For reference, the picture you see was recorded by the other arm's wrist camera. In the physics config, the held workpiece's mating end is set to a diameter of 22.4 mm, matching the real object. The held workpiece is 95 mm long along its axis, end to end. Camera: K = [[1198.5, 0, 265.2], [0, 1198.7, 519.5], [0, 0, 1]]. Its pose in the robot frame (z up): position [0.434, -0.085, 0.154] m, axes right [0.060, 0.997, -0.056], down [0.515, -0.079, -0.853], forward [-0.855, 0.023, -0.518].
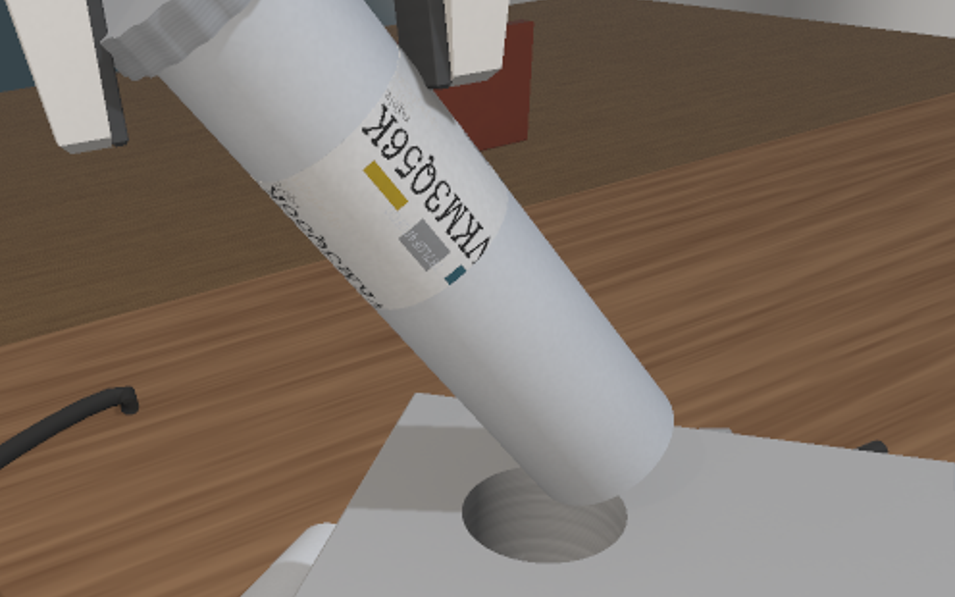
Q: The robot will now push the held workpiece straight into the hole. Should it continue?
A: No. Tilt the held workpiece's rear end 31 deg right and 17 deg to the far side, pivoting on its tip. Move the held workpiece 8 mm left and 9 mm to the near side. Then guide it straight in.

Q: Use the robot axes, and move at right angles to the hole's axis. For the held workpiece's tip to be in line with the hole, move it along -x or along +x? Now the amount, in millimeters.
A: +x, 6 mm

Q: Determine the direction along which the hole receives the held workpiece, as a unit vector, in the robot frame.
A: [-0.10, 0.05, -0.99]

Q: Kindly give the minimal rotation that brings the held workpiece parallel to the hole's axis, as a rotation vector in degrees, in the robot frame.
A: [-34, -5, 3]

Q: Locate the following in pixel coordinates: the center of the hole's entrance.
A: (543, 512)

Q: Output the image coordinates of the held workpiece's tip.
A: (605, 446)

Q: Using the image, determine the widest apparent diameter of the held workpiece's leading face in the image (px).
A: 138 px

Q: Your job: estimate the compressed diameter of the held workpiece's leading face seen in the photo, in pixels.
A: 91 px

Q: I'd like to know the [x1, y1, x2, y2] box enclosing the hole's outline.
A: [462, 466, 627, 563]

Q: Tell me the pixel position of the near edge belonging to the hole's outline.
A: (538, 563)

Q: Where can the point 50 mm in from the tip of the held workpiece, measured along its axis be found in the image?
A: (417, 223)

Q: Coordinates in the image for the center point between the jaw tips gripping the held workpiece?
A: (274, 116)

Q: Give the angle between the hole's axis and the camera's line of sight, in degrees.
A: 53 deg

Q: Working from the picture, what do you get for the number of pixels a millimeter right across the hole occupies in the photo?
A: 6.9

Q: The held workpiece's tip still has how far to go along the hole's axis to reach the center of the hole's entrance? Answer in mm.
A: 6 mm

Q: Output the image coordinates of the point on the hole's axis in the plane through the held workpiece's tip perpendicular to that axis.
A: (545, 480)

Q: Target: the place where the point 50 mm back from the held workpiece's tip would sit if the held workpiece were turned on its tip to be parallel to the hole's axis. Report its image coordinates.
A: (633, 115)

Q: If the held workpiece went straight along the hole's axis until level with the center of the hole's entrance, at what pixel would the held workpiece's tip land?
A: (603, 478)
